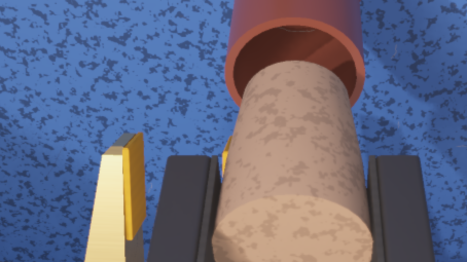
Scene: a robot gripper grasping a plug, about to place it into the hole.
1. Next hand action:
It's lined up and straight, so push it straight in.
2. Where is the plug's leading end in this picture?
[296, 104]
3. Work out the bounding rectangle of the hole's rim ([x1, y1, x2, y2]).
[233, 25, 356, 124]
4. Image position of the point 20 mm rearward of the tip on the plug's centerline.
[294, 175]
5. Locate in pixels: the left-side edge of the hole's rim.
[233, 75]
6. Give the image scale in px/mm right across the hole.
4.8
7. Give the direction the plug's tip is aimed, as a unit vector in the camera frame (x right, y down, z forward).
[0.00, -0.71, 0.70]
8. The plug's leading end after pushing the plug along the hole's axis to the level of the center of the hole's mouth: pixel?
[296, 77]
